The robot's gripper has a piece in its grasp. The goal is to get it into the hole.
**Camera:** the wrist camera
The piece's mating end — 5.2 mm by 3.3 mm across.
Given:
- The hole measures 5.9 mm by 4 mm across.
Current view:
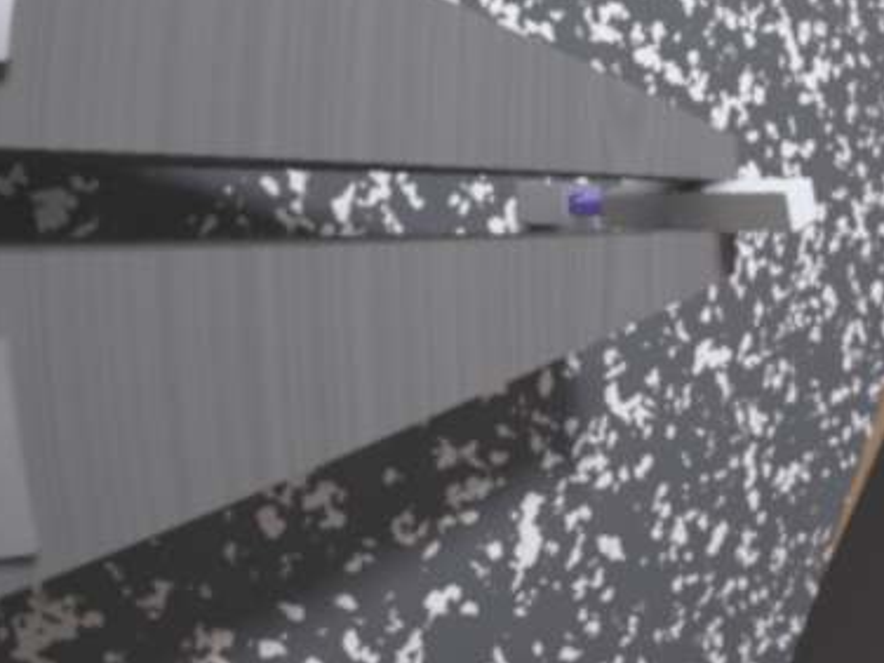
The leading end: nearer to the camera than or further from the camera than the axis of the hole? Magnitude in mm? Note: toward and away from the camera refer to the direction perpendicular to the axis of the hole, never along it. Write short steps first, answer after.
Leading end at (581, 204), hole at (580, 204)
Gap along the axis ≈ 0.2 mm
Pushed straight in, it lands at (580, 204)
Its miss has a component of 0.0 px further from the camera
Scale that way ≈ 4.04 px/mm
Offset = 0.0 / 4.04 = 0.0 mm
Answer: 0.0 mm
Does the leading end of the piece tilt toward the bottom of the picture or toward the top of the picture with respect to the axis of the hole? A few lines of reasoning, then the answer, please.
Leading end at (581, 204)
30 mm back along its center line: (703, 205)
If it were straight, that would be at (702, 210)
The difference has a component of 5.0 px toward the top of the picture
At about 6.17 px/mm, that's 5.0 / 6.17 = 0.8 mm
Its rear end leans asin(0.8 / 30) = 2° that way, so its leading end points toward the bottom of the picture
Answer: down
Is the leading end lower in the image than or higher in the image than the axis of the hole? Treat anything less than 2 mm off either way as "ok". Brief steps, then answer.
Leading end at (581, 204), hole at (580, 204)
Gap along the axis ≈ 0.2 mm
Pushed straight in, it lands at (580, 204)
Its miss has a component of 0.1 px toward the top of the picture
Scale that way ≈ 5.36 px/mm
Offset = 0.1 / 5.36 = 0.0 mm
Answer: ok
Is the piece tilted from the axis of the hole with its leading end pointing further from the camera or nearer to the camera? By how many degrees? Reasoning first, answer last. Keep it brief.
Leading end at (581, 204)
30 mm back along its center line: (703, 205)
If it were straight, that would be at (702, 210)
The difference has a component of 0.2 px further from the camera
At about 4.04 px/mm, that's 0.2 / 4.04 = 0.0 mm
Its rear end leans asin(0.0 / 30) = 0° that way
Answer: 0°
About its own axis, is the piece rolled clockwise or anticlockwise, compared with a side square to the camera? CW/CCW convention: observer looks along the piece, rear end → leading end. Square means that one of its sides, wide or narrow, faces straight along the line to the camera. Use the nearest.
anticlockwise
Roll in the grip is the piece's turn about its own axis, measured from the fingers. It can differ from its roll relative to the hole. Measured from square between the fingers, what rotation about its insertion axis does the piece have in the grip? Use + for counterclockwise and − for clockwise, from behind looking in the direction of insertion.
17°
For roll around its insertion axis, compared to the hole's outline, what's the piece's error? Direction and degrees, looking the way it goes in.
Counterclockwise 17°
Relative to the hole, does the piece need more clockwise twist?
Yes.
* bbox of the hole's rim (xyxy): [568, 194, 592, 215]
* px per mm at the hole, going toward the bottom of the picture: 5.4
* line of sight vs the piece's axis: 41°
